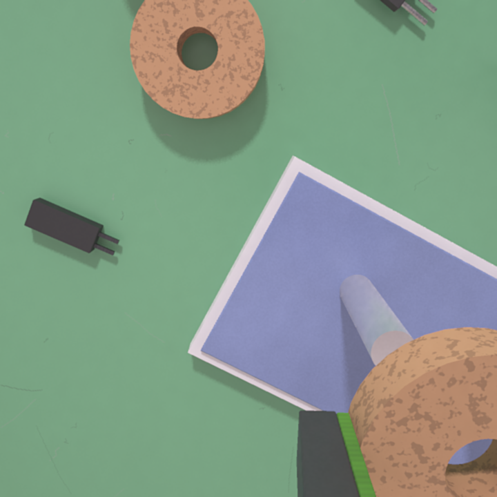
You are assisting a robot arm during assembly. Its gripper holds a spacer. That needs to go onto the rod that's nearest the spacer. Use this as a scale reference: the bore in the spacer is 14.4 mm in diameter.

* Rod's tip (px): (394, 352)

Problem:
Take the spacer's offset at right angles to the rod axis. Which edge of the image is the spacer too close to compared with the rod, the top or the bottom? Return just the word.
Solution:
top

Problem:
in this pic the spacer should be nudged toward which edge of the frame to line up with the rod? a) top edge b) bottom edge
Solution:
b
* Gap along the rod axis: 41.1 mm
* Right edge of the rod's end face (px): (417, 352)
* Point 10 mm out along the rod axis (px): (404, 368)
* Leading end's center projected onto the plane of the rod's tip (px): (401, 347)
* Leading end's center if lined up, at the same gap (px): (447, 439)

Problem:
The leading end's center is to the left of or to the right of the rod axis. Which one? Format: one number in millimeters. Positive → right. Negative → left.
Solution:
2.1

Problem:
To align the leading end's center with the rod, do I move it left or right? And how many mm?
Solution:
2.1 mm left
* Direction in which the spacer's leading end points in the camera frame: [0.01, -0.24, 0.97]
